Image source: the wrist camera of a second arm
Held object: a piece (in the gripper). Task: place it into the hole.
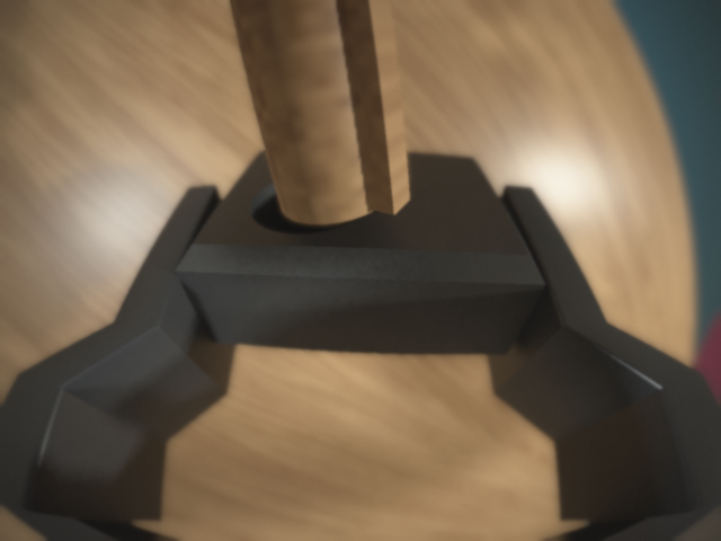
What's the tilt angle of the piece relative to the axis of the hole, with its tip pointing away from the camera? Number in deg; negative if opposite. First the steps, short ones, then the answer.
If it were straight, the piece would be seen about 61° from end-on
It's seen about 64° from end-on
Its back end leans 64 - 61 = 3° away from the camera, so its tip points toward the camera
So: -3

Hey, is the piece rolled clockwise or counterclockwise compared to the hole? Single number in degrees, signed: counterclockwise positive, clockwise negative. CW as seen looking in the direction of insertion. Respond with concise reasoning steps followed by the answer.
Across its tip, its midline runs from [290, 186] to [393, 205]
Matched to the hole, that would run from [274, 201] to [401, 187]
So it's rolled about 31° clockwise
So: -31

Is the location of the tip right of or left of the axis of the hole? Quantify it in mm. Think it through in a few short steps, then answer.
Tip at [336, 193], hole at [307, 199]
Gap along the axis ≈ 2.3 mm
Pushed straight in, it lands at [336, 210]
Its miss has a component of 28.4 px right
Scale that way ≈ 8.17 px/mm
Offset = 28.4 / 8.17 = 3.5 mm
So: 3.5 mm right

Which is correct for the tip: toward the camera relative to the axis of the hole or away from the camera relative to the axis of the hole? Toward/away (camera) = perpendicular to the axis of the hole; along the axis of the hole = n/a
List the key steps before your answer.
Tip at [336, 193], hole at [307, 199]
Gap along the axis ≈ 2.3 mm
Pushed straight in, it lands at [336, 210]
Its miss has a component of 13.3 px toward the camera
Scale that way ≈ 4.18 px/mm
Offset = 13.3 / 4.18 = 3.2 mm
So: toward

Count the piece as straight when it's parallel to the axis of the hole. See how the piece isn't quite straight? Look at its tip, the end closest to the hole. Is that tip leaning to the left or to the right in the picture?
Right
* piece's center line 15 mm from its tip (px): [311, 63]
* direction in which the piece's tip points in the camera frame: [0.13, 0.76, 0.64]
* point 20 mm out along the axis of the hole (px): [295, 36]
